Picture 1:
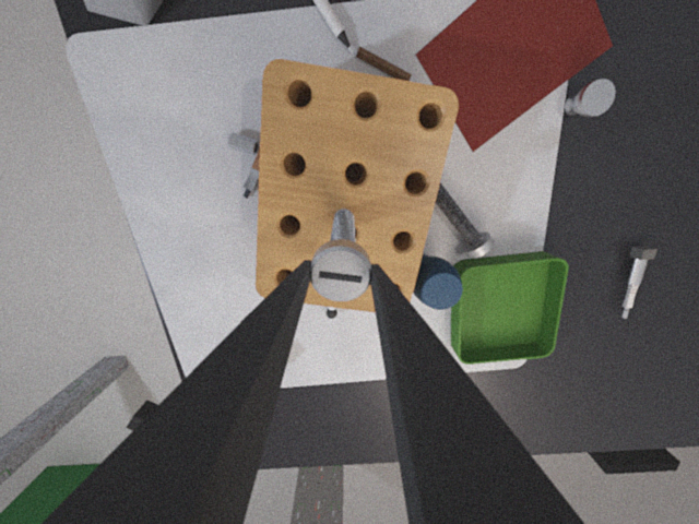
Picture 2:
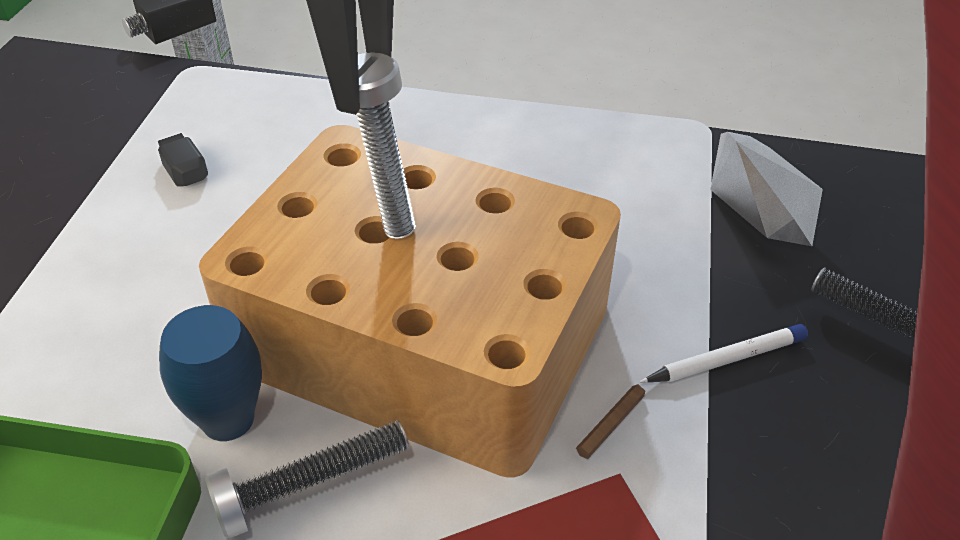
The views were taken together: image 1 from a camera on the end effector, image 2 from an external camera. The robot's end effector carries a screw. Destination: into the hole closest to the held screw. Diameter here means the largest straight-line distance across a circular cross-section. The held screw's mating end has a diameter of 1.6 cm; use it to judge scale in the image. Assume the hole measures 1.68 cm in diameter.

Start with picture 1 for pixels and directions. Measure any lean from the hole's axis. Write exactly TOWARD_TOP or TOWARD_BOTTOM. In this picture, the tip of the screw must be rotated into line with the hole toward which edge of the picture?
TOWARD_BOTTOM
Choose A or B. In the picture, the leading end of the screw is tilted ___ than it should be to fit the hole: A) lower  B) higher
B
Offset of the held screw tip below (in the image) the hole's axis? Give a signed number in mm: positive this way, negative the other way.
-13
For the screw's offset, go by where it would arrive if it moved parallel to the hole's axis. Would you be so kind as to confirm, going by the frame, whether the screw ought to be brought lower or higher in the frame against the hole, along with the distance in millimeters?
Lower, 13 mm
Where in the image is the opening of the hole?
x=347, y=233
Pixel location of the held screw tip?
x=344, y=218
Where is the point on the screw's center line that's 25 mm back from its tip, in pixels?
x=343, y=229
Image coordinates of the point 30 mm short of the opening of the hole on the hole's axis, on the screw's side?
x=347, y=243
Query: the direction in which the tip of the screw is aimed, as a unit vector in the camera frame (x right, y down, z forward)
[0.00, -0.45, 0.90]
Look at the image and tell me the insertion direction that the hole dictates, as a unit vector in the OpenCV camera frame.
[-0.01, -0.33, 0.94]
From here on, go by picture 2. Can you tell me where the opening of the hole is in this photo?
x=375, y=229
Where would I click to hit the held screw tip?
x=400, y=229
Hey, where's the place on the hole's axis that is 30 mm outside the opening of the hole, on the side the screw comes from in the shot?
x=370, y=183
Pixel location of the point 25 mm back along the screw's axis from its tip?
x=391, y=190
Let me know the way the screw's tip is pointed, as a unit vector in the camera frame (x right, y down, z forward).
[0.12, 0.73, 0.67]
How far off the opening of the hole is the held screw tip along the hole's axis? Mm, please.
1 mm
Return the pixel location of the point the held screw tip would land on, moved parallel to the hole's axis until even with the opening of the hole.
x=400, y=231
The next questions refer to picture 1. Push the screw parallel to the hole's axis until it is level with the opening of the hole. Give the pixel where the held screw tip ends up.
x=344, y=218
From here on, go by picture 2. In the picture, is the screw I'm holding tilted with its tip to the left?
No
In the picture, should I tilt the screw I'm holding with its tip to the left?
Yes
